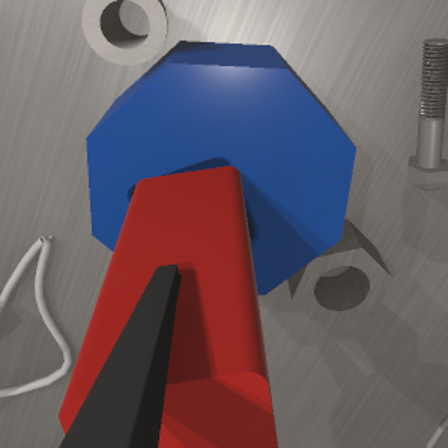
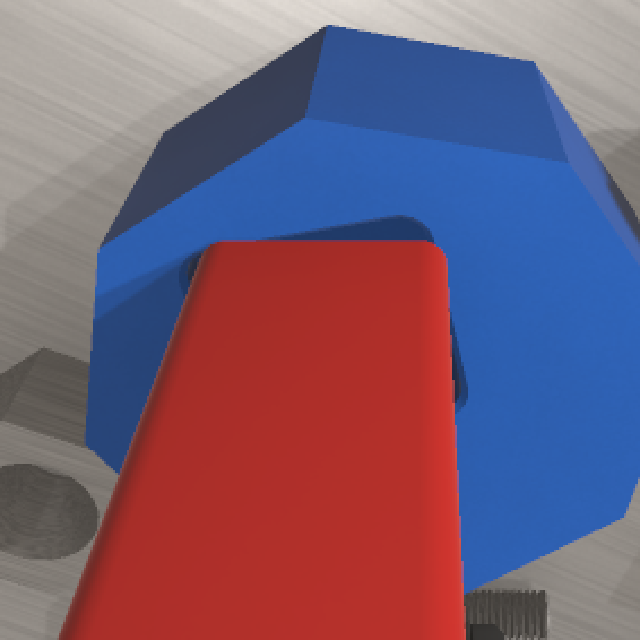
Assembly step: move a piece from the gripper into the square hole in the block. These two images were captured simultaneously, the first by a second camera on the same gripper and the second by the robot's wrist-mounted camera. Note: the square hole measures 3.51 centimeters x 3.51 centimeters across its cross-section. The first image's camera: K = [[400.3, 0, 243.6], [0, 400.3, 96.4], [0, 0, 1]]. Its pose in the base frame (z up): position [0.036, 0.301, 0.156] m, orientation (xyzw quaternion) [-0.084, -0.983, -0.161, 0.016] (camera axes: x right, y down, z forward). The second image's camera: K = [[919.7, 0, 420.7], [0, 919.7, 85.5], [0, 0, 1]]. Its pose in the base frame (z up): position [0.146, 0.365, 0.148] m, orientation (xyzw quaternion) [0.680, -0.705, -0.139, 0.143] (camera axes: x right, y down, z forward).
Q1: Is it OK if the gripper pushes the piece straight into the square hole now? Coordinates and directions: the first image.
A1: No. Roll the piece 11 deg counterclockwise, as seen from its rear end. Then push it straight in.

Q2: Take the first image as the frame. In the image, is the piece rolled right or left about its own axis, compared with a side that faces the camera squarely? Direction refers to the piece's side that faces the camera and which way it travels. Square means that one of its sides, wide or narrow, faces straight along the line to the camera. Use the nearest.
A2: left
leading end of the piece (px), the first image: (195, 216)
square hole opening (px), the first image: (195, 215)
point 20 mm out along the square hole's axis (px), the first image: (191, 256)
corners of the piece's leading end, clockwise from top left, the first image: (133, 180), (239, 164), (251, 250), (154, 265)
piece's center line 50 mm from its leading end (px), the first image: (186, 352)
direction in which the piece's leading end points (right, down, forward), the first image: [-0.07, -0.32, 0.94]
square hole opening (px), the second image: (328, 338)
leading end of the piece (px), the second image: (327, 340)
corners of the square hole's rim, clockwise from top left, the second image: (177, 260), (421, 216), (466, 409), (245, 446)
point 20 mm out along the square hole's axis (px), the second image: (315, 439)
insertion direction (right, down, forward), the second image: [-0.01, -0.39, 0.92]
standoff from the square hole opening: 0.5 mm
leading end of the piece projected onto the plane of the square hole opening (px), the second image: (327, 338)
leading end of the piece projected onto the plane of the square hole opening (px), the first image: (195, 216)
